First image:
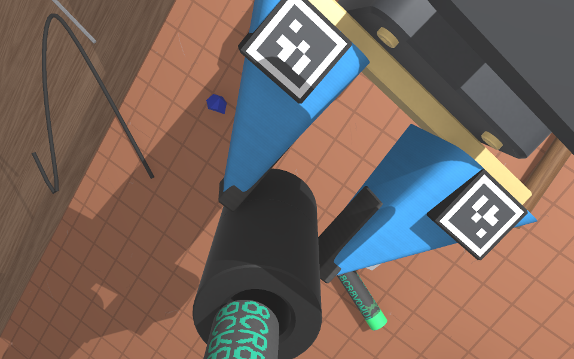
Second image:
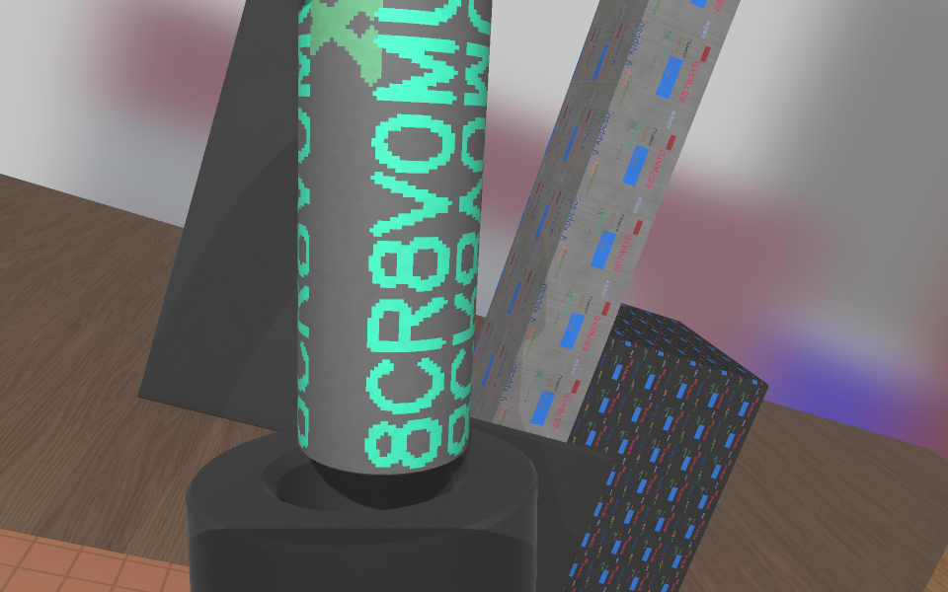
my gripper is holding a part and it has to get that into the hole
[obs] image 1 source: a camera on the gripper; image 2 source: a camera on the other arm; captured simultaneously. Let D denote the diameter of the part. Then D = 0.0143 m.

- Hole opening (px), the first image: x=256, y=319
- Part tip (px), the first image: x=246, y=326
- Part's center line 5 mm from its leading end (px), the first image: x=243, y=342
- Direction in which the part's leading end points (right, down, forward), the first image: [0.02, -0.35, 0.94]
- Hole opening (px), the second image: x=366, y=469
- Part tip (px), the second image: x=384, y=441
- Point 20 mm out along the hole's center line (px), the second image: x=361, y=227
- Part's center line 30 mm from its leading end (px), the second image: x=394, y=73
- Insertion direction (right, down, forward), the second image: [0.00, 0.99, 0.15]
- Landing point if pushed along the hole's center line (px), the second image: x=384, y=461
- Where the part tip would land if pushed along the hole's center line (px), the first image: x=246, y=321
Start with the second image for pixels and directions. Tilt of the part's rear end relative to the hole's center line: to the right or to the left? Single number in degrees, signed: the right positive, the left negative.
2.4
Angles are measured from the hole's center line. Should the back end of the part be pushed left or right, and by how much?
Left, 2.4°
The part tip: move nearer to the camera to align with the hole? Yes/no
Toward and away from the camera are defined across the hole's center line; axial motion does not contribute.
Yes
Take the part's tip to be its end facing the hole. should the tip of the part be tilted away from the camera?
no
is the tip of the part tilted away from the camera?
yes
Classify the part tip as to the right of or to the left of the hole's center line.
Right
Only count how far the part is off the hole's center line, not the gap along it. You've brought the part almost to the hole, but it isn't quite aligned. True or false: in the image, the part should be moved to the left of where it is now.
True
